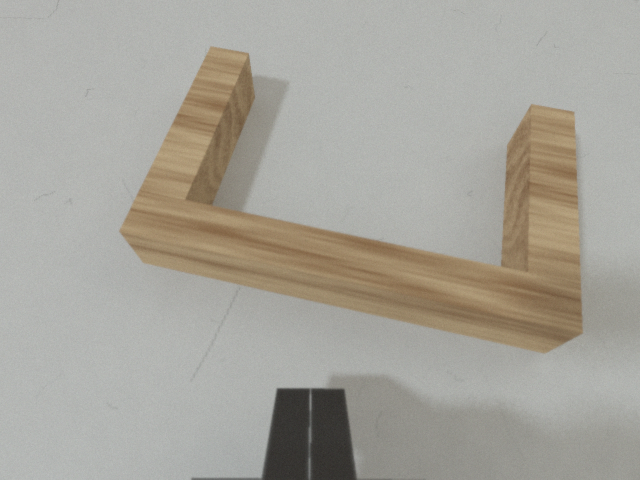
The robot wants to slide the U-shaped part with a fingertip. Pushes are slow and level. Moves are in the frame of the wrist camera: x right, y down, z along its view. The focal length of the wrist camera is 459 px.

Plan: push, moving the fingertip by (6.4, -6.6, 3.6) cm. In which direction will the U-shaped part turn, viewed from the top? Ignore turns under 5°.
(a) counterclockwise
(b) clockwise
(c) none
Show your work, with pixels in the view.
The push goes from (310, 412) to (495, 183).
In the view, it goes mostly up.
The center of mass is at (355, 217). Projected to the push's height, it's at (357, 207).
The push's line passes right of the center of mass.
Pushing up, right of the center of mass, turns it counterclockwise.
Answer: a

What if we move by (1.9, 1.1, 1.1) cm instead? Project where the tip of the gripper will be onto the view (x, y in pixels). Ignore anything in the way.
(375, 434)
